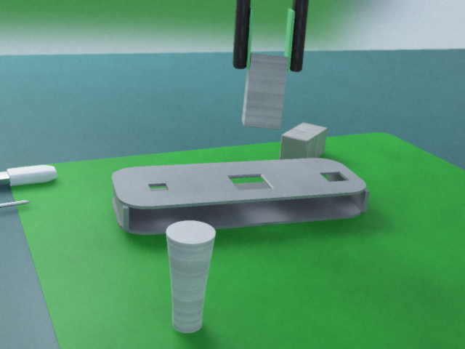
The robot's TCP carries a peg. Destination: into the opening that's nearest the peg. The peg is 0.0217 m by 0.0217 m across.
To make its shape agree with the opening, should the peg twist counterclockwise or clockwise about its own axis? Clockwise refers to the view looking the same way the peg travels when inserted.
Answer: counterclockwise
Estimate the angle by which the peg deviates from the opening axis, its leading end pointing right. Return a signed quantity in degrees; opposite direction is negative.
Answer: -1
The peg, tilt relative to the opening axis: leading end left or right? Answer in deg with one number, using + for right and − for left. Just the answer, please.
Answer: -1
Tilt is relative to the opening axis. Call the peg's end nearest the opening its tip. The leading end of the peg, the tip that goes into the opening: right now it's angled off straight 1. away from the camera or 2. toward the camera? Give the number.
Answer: 2
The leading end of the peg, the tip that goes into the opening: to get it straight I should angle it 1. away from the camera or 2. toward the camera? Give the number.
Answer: 1
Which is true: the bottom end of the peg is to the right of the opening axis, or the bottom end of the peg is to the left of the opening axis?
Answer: right
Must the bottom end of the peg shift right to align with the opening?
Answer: no
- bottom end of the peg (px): x=260, y=125
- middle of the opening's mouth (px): x=250, y=181
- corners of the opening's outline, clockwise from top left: x=229, y=176, x=260, y=174, x=272, y=187, x=239, y=189
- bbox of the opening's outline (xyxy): [229, 174, 272, 189]
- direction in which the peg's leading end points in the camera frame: [-0.10, 0.97, 0.20]
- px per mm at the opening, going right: 1.6
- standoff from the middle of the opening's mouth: 38 mm
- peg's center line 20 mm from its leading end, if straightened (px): x=263, y=94
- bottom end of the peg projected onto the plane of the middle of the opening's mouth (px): x=255, y=183
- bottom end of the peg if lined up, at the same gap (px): x=255, y=124
